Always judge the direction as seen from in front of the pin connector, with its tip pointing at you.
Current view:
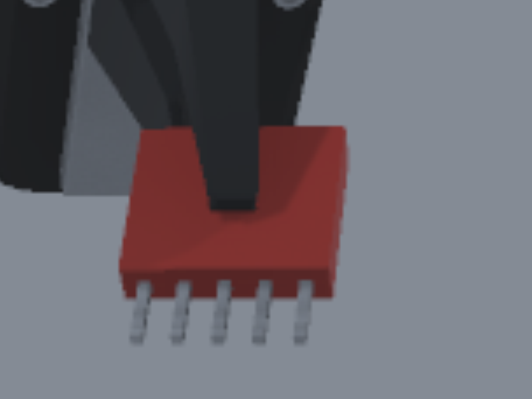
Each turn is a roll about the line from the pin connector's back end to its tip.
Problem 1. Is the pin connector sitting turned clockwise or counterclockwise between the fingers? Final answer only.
Counterclockwise
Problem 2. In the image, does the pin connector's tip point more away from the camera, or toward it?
Toward
